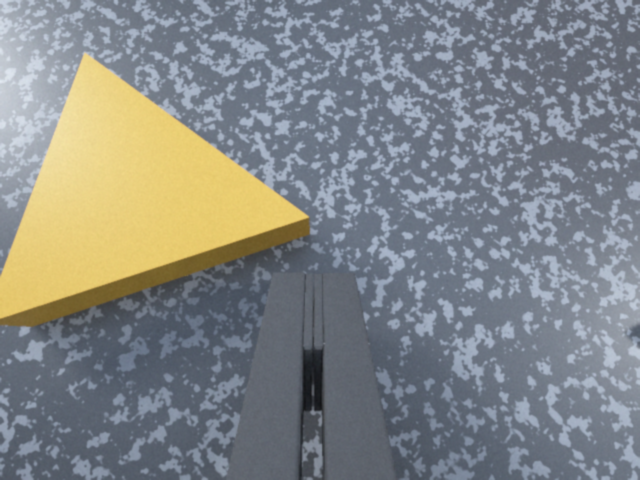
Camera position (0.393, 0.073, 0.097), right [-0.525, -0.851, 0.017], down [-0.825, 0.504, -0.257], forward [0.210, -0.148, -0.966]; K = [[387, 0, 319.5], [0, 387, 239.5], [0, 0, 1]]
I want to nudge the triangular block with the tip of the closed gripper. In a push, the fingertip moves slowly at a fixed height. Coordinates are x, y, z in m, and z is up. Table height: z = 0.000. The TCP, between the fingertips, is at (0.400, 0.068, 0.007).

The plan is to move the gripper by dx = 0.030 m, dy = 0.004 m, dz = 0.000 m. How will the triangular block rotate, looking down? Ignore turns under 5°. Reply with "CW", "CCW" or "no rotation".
CCW

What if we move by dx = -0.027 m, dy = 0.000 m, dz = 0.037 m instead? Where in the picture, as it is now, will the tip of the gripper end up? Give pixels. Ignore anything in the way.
(429, 467)
